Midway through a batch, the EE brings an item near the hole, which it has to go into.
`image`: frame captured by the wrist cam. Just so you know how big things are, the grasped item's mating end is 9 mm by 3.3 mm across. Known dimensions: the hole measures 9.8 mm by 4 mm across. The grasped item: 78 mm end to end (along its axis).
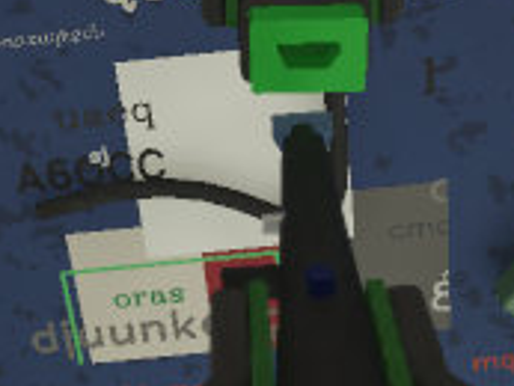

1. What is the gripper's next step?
Tilt the item's tail end 3.4 deg away from the camera, pivoting on its tip. Roll it 3.5 deg clockwise, as seen from its tail end. Shift the item 2.9 mm right and 8.0 mm towards the camera. Then push it straight in.

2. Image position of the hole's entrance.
(308, 56)

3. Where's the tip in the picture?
(301, 122)

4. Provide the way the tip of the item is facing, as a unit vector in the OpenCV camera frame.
[0.00, -0.43, 0.90]

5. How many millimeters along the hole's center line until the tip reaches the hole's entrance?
5.4 mm

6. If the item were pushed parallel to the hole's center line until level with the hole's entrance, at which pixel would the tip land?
(298, 107)

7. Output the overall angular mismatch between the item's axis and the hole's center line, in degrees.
3.6 deg
